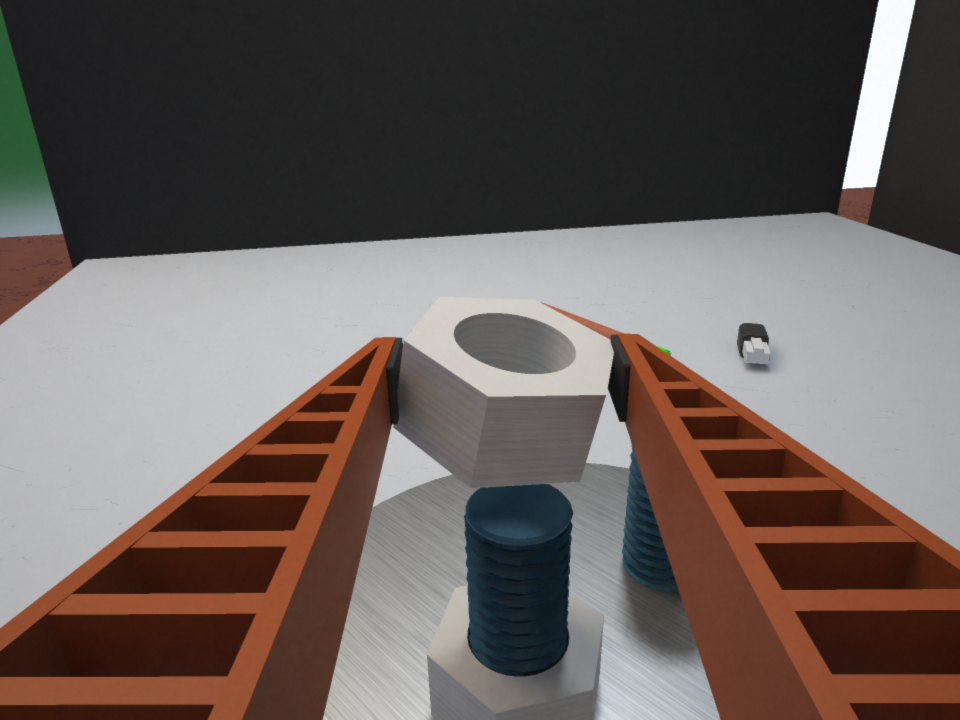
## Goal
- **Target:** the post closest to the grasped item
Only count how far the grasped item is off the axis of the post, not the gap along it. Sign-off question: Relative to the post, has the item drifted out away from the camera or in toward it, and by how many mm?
Out away from the camera, 3 mm

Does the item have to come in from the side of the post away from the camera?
Yes

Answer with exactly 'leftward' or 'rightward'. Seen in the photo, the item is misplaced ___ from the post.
leftward

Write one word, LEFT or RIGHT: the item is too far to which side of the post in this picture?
LEFT

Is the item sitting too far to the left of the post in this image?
Yes

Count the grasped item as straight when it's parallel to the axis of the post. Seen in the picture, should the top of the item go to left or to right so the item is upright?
left

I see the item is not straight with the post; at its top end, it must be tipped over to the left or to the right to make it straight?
It must be tipped to the left.

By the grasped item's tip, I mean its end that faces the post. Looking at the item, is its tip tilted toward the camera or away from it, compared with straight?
away
